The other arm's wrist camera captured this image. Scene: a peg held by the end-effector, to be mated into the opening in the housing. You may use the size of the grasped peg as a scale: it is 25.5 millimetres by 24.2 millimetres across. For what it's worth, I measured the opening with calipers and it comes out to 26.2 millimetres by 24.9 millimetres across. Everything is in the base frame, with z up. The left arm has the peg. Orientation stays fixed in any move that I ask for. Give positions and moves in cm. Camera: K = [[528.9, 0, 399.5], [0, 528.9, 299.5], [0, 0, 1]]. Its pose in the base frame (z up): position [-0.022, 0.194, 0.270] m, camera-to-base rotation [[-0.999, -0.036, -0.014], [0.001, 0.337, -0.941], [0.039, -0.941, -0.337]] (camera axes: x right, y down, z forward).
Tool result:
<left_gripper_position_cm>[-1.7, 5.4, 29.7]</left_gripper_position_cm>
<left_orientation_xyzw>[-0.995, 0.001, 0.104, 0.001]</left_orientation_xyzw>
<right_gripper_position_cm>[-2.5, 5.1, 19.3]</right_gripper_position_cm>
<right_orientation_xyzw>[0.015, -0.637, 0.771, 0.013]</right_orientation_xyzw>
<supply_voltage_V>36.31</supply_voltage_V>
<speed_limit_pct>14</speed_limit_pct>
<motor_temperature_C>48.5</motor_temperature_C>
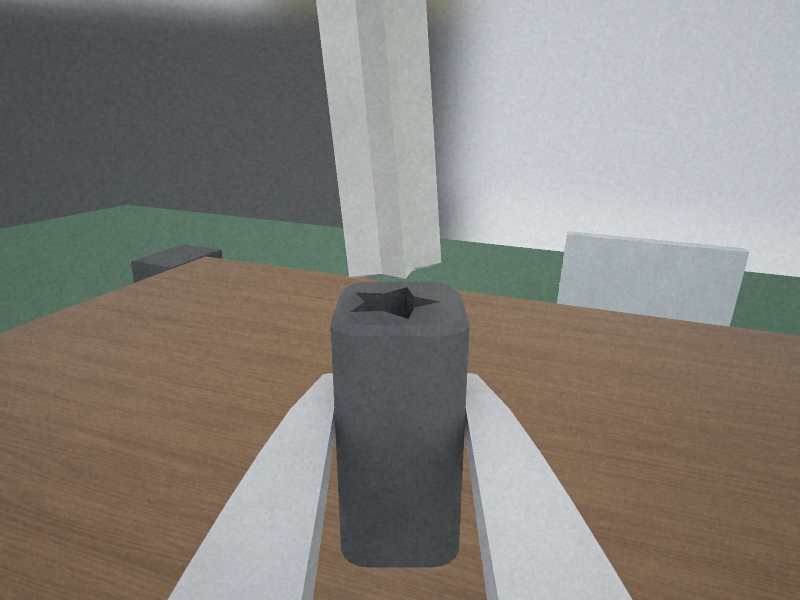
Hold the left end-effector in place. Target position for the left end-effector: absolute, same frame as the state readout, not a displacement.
[-1.7, 5.4, 29.7]
